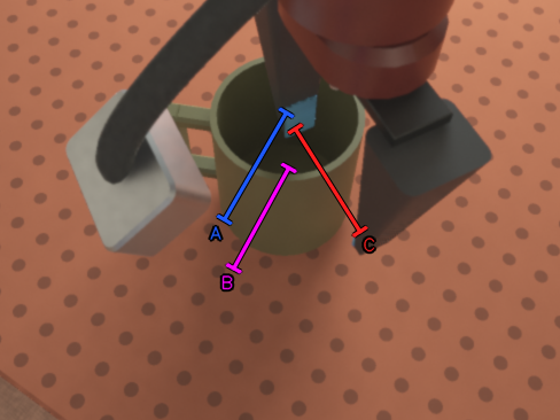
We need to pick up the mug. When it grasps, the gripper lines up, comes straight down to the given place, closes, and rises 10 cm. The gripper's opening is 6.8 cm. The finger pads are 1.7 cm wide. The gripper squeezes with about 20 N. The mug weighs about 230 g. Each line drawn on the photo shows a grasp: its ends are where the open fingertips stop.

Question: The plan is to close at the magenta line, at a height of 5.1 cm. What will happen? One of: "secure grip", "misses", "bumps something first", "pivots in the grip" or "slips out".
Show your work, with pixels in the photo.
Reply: Open fingertips: [233, 268] and [288, 167]
Way in: clear.
The fingers overlap it by 4.0 cm from their tips.
Width at the pads: 0.5 cm
Once gripped, the pads press on it about 5° from head-on.
Weight: about 230 g
Center of mass: [275, 163], 3.9 cm horizontally from the middle of where it's gripped
The pads can hold that.
Answer: secure grip
